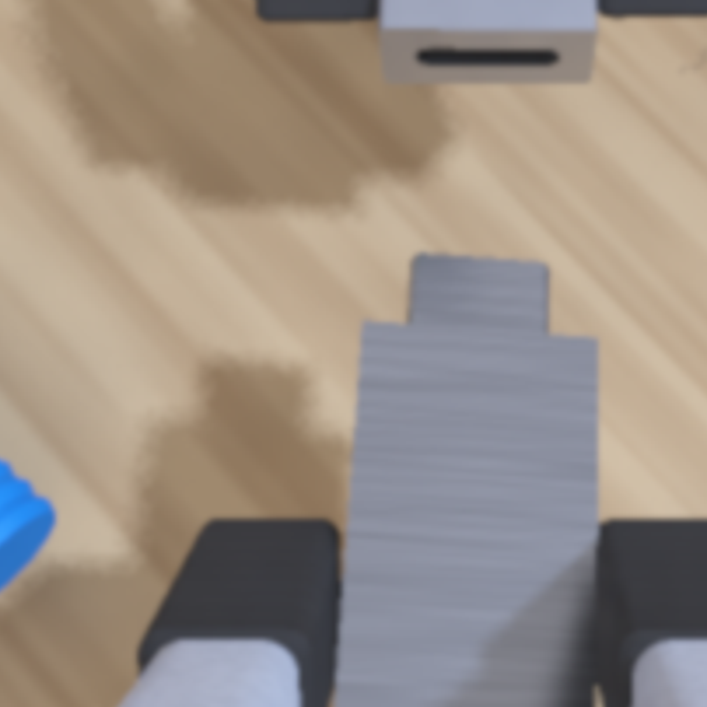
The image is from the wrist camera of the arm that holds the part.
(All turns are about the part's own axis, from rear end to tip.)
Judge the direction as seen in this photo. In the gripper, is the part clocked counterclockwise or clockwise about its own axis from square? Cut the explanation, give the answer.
clockwise
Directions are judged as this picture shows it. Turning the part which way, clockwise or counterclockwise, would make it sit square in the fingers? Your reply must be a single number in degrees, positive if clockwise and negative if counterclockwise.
-5
